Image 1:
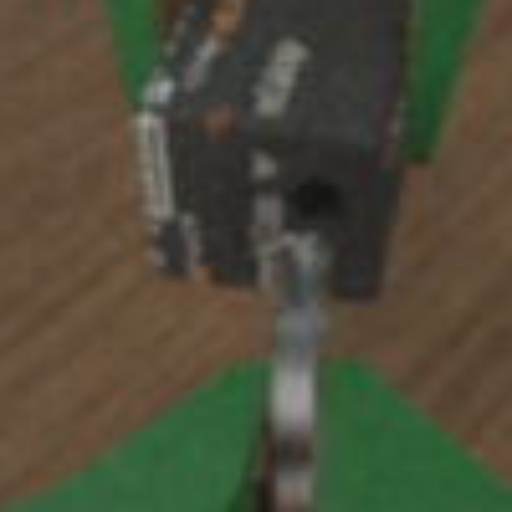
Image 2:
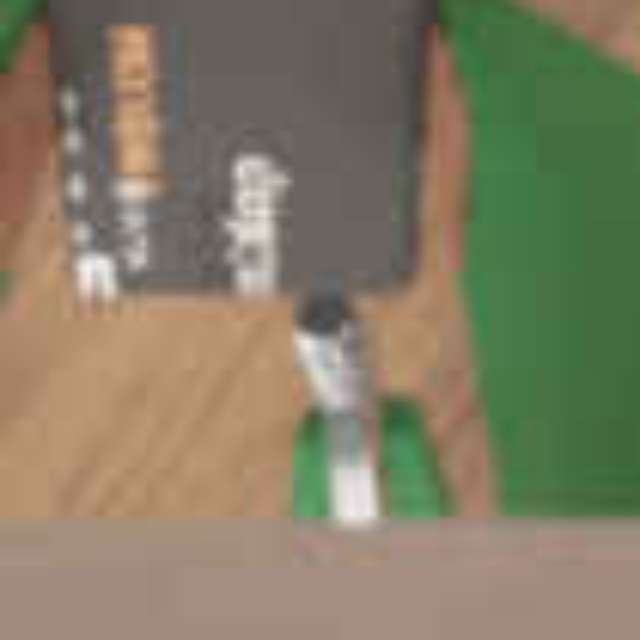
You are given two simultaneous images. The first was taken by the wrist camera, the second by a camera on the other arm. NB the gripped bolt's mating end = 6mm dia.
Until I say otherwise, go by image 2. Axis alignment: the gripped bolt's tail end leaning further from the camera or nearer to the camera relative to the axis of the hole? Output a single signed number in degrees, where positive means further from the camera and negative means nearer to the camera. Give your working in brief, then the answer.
Tip at [323, 314]
30 mm back along its center line: [373, 481]
If it were straight, that would be at [320, 536]
The difference has a component of 49.5 px further from the camera
At about 8.31 px/mm, that's 49.5 / 8.31 = 6.0 mm
Its tail end leans asin(6.0 / 30) = 12° that way, so its tip points nearer to the camera
So: 12

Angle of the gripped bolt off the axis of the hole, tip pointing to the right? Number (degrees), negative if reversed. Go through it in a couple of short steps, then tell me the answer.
Tip at [323, 314]
30 mm back along its center line: [373, 481]
If it were straight, that would be at [320, 536]
The difference has a component of 53.1 px to the right
At about 9.87 px/mm, that's 53.1 / 9.87 = 5.4 mm
Its tail end leans asin(5.4 / 30) = 10° that way, so its tip points to the left
So: -10
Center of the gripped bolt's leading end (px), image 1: [300, 250]
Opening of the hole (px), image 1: [318, 204]
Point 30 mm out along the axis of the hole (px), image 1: [261, 404]
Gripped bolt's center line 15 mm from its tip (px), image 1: [299, 371]
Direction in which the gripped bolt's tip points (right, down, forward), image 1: [-0.02, -0.84, 0.54]
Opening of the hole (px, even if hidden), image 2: [326, 217]
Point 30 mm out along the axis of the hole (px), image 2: [322, 454]
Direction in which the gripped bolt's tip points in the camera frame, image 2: [-0.18, -0.73, -0.65]
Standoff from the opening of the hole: 9.7 mm
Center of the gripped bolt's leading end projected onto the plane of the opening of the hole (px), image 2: [325, 231]
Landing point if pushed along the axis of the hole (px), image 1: [317, 192]
